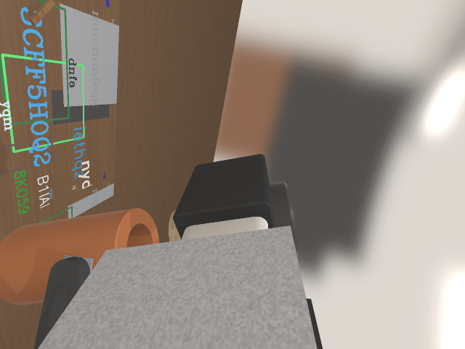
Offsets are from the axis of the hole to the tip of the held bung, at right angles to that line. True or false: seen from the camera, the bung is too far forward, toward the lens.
True

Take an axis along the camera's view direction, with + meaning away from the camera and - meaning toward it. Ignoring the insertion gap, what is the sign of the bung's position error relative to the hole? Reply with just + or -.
-

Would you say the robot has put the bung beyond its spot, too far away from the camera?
No

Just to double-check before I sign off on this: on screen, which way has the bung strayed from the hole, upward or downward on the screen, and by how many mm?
Upward, 3.4 mm

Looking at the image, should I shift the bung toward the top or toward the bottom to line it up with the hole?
Shift it toward the bottom of the image.
